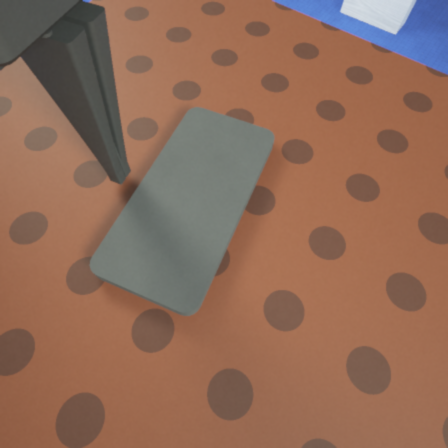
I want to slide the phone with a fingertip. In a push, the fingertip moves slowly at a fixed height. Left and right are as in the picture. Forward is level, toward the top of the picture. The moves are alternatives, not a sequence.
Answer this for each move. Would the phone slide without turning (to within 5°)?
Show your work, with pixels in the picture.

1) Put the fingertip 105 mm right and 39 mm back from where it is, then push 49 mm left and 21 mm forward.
Center of mass: (192, 196)
Path: (269, 225) to (197, 198)
The line of the push goes through the center of mass.
That leaves almost no lever to turn it.
Answer: Yes.

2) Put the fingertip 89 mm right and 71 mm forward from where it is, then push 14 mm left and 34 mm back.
Center of mass: (192, 196)
Path: (242, 106) to (225, 137)
The line of the push goes through the center of mass.
That leaves almost no lever to turn it.
Answer: Yes.

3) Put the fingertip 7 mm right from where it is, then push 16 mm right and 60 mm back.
Center of mass: (192, 196)
Path: (130, 175) to (144, 253)
Looking along the push, its line passes 39 mm right of the center of mass.
Pushing on the right turns it counterclockwise.
Answer: No.

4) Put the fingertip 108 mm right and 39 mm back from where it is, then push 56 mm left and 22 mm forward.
Center of mass: (192, 196)
Path: (274, 225) to (192, 196)
The line of the push goes through the center of mass.
That leaves almost no lever to turn it.
Answer: Yes.

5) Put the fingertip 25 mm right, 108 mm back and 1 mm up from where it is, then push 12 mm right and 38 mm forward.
Center of mass: (192, 196)
Path: (137, 332) to (164, 268)
Looking along the push, its line passes 1 mm right of the center of mass.
That leaves almost no lever to turn it.
Answer: Yes.
